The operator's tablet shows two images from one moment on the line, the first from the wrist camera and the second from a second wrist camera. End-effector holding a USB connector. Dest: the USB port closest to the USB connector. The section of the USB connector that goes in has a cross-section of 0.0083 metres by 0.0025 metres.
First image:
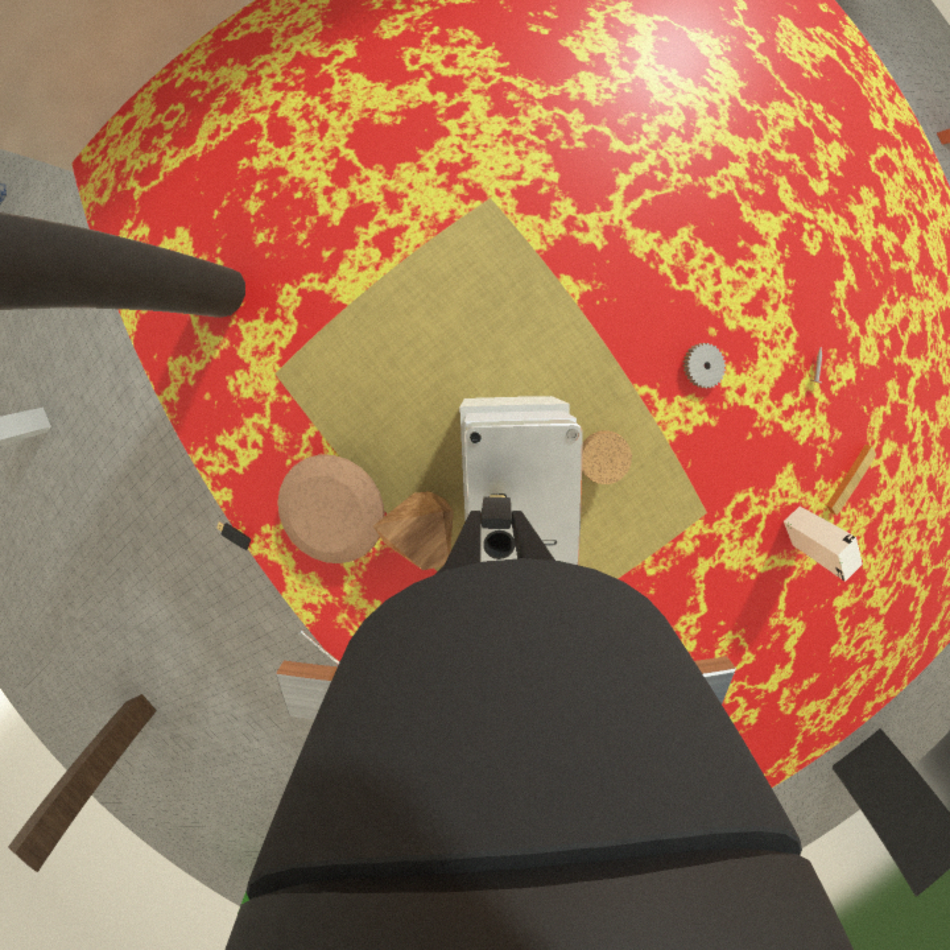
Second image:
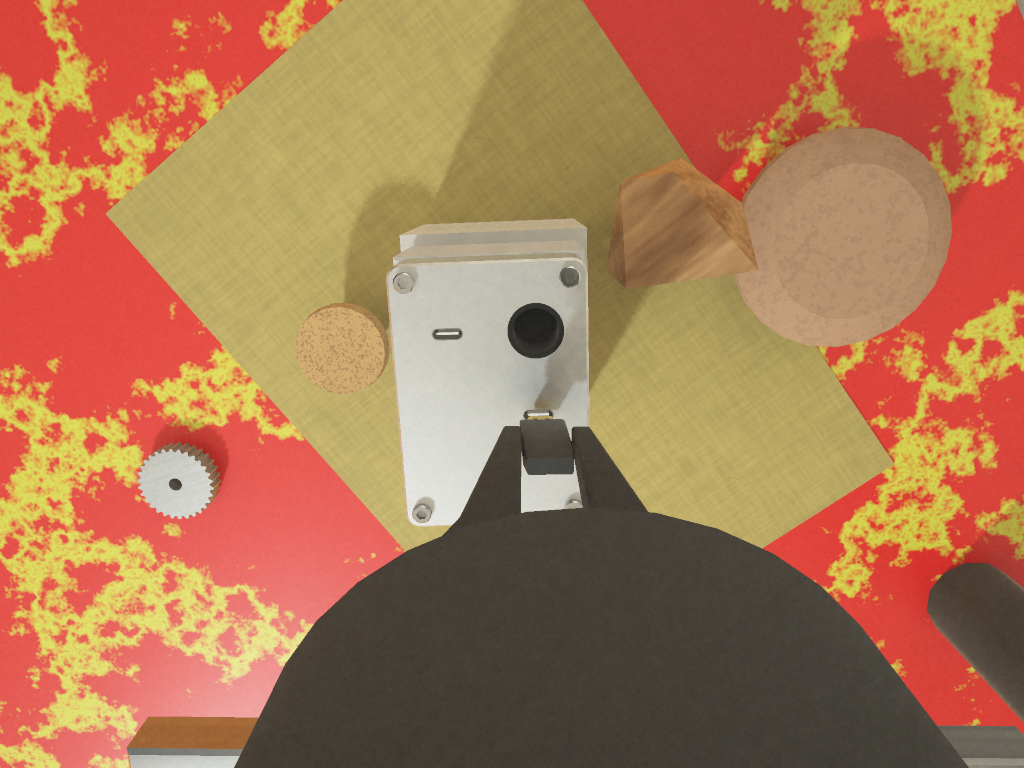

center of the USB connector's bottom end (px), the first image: [497, 497]
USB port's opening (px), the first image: [498, 497]
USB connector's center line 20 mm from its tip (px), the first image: [496, 510]
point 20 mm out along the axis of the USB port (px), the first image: [499, 509]
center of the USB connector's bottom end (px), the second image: [540, 419]
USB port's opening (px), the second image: [538, 415]
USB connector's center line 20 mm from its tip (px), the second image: [545, 441]
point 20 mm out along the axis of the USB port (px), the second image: [539, 437]
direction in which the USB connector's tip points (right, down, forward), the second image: [-0.03, -0.27, 0.96]
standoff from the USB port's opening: 2.3 mm
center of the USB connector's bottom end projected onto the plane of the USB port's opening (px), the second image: [540, 417]
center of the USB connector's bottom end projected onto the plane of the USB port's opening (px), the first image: [496, 496]
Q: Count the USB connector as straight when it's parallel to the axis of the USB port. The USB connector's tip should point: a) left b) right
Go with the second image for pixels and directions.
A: b
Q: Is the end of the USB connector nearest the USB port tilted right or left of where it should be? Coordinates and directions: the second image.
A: left
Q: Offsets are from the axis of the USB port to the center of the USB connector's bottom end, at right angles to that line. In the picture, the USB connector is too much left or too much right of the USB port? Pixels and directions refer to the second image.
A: Too much right
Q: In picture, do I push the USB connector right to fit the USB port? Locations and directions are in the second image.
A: No
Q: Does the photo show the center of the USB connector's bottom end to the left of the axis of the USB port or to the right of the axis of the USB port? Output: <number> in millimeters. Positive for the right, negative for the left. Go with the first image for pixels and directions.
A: -0.6
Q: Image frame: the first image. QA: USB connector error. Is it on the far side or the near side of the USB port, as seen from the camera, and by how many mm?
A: Near side, 0.7 mm
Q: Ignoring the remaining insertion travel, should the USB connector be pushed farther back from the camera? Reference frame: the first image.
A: Yes.
